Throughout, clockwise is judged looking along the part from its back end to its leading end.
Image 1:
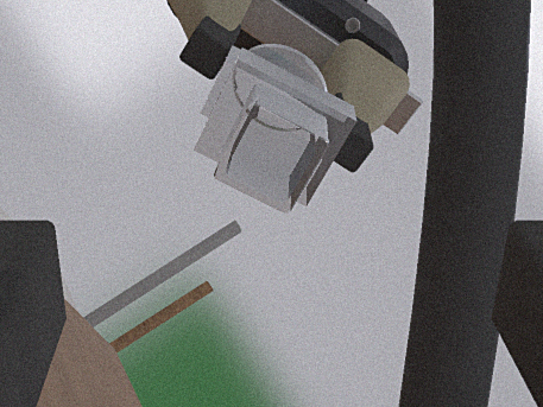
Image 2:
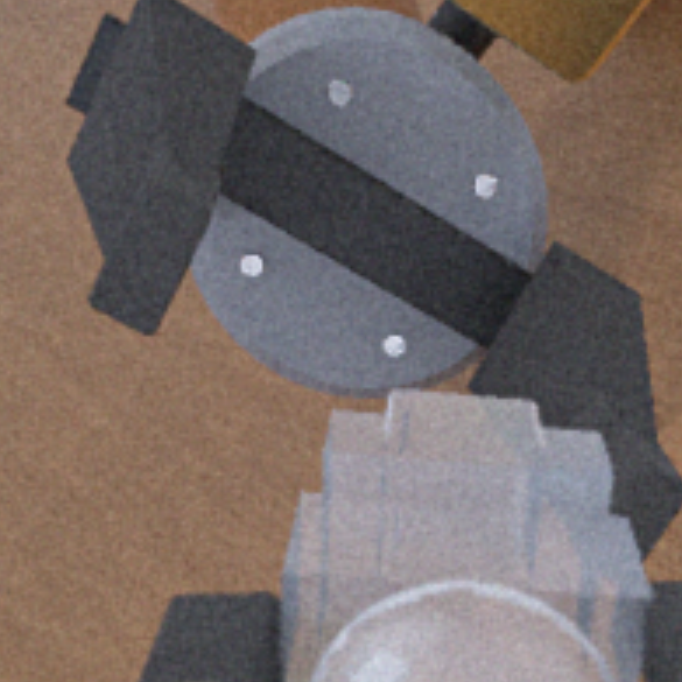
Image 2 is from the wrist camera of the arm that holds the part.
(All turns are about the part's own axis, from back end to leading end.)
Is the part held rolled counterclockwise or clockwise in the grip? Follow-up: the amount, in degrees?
6° clockwise
